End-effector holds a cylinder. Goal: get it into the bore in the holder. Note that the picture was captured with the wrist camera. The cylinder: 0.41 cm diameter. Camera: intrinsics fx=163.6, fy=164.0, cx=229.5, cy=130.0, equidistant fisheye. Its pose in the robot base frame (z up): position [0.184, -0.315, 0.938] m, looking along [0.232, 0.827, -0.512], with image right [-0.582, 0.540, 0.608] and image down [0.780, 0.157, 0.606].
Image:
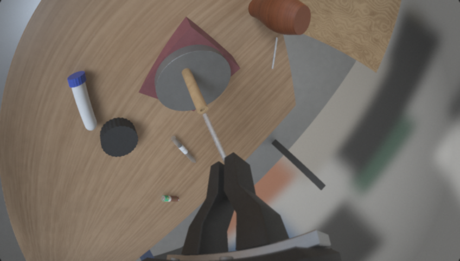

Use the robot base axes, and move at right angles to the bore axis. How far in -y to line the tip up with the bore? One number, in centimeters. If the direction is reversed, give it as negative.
-0.01
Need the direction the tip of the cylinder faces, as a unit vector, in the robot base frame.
[-0.29, 0.00, -0.96]
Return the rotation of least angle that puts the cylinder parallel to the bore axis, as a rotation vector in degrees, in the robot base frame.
[0, 0, 0]
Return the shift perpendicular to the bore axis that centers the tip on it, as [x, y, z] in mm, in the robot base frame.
[0.0, 0.1, 0.0]
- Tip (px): [204, 114]
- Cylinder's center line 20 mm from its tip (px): [213, 134]
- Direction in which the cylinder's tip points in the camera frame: [-0.42, -0.80, 0.43]
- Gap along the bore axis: 0.50 cm
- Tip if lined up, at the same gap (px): [204, 114]
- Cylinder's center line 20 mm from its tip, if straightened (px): [213, 134]
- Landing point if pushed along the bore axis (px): [202, 110]
